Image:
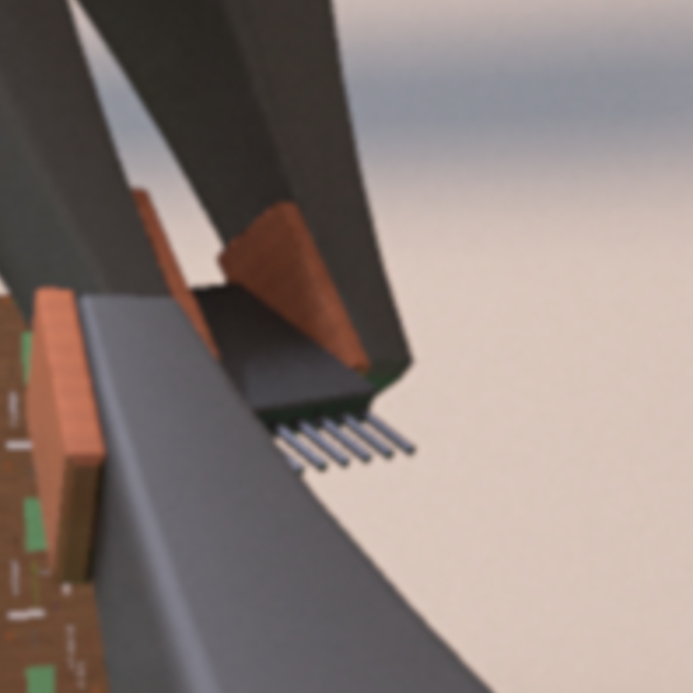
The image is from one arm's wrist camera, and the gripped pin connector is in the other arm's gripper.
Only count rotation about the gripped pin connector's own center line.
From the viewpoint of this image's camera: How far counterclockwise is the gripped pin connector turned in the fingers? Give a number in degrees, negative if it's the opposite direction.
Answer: 9
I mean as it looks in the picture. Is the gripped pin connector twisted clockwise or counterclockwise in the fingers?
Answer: counterclockwise
